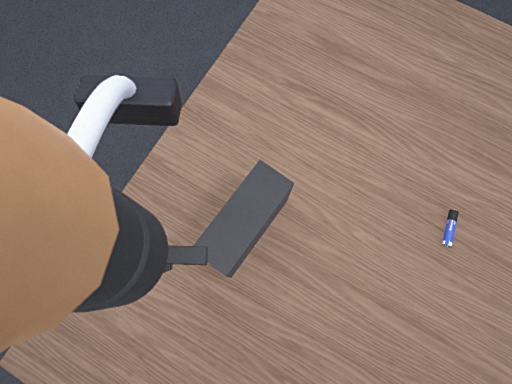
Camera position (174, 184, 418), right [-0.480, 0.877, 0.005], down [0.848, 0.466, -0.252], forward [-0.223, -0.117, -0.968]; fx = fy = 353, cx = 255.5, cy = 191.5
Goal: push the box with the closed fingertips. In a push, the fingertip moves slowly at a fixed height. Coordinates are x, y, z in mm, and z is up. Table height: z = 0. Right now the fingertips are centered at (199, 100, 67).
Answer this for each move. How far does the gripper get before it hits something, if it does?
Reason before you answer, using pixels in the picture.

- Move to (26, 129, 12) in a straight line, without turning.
Path of the gripper's tip: (166, 264) to (273, 152)
Height above the table: 67 mm to 12 mm
After 34 mm, a finger hits the box at (194, 243).
Answer: About 34 mm
